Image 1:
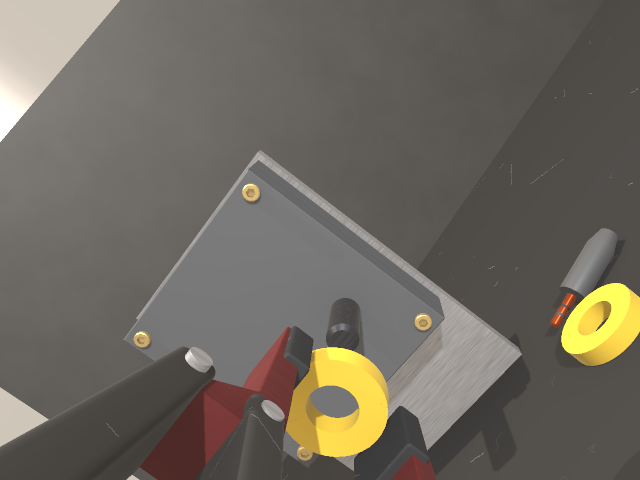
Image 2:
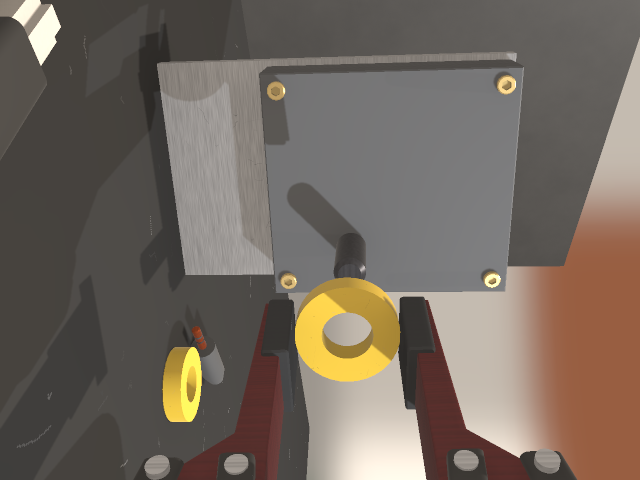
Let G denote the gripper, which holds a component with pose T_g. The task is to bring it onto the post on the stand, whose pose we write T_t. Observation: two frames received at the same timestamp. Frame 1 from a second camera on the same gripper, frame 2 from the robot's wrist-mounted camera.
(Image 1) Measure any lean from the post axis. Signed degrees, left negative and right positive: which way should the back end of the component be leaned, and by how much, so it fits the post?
+3°

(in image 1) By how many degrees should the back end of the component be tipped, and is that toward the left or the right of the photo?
3°, toward the right.
